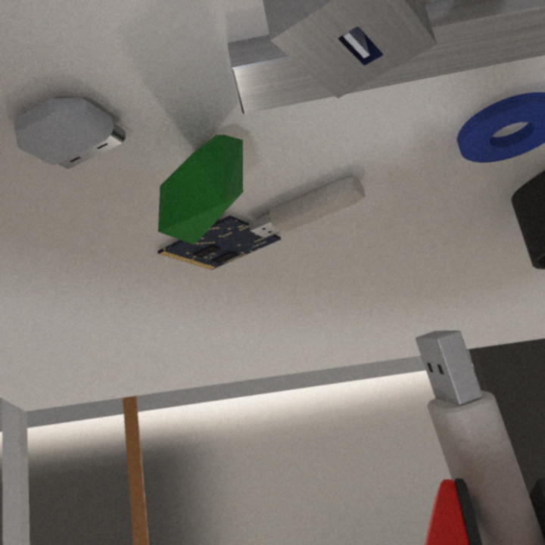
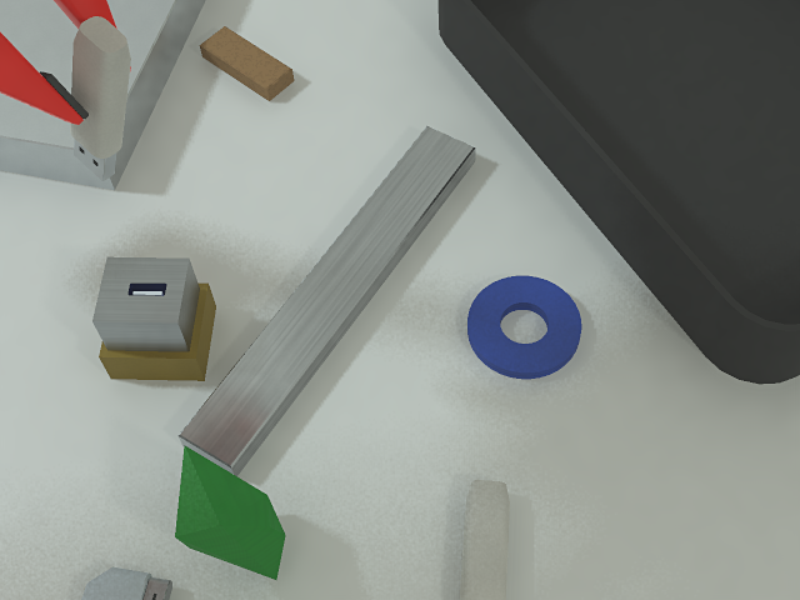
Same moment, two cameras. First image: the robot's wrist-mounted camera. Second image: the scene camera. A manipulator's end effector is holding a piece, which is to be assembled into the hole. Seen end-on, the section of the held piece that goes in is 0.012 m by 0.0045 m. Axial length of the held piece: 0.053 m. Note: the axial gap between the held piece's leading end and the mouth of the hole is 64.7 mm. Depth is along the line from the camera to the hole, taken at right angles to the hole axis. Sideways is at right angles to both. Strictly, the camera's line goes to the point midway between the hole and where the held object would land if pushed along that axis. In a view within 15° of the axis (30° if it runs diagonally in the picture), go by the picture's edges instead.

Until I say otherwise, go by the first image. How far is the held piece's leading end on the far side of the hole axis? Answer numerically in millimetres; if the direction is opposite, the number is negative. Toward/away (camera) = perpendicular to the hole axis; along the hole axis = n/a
+0.1
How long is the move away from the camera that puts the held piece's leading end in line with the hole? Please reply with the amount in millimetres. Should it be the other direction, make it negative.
-0.1
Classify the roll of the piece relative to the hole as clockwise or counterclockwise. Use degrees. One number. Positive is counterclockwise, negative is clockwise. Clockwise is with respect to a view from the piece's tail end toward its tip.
-37
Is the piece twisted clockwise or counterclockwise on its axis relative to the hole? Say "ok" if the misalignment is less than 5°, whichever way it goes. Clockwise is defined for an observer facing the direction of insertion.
clockwise
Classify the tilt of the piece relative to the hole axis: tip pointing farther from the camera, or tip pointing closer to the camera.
closer
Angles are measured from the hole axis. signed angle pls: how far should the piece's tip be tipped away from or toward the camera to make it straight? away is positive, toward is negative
+18°
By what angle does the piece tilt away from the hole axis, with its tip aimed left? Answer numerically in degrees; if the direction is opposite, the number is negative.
+4
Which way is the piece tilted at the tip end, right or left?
Left
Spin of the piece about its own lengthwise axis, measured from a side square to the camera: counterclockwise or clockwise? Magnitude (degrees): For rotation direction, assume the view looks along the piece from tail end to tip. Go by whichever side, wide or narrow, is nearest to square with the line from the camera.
19° clockwise
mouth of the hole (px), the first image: [361, 46]
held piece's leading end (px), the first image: [436, 334]
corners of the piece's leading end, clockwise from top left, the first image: [414, 337], [436, 330], [460, 329], [436, 338]
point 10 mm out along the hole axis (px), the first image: [371, 84]
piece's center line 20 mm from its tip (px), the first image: [473, 441]
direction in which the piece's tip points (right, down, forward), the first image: [-0.31, -0.95, 0.07]
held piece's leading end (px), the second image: [94, 164]
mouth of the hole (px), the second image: [147, 289]
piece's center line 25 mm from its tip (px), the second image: [98, 108]
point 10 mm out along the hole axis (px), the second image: [140, 272]
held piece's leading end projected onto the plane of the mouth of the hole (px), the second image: [147, 289]
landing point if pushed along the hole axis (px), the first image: [361, 47]
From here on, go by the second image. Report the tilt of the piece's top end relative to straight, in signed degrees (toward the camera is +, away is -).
+10°
